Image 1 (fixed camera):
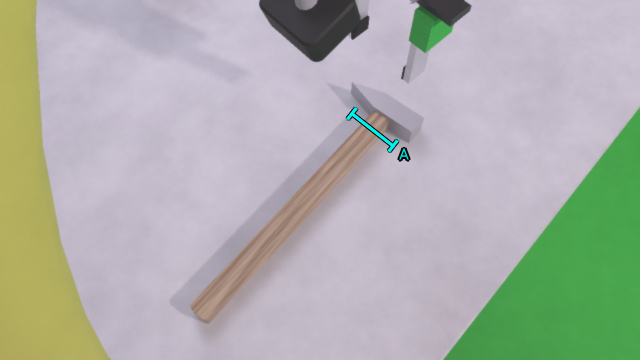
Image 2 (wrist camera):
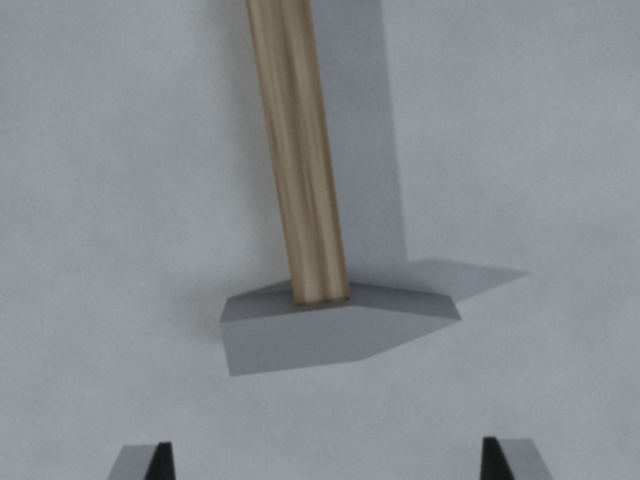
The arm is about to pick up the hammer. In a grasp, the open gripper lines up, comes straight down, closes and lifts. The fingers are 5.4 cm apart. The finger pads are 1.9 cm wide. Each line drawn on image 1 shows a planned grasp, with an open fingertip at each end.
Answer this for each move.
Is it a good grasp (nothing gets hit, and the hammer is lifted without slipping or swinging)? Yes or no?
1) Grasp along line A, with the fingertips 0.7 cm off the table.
Yes
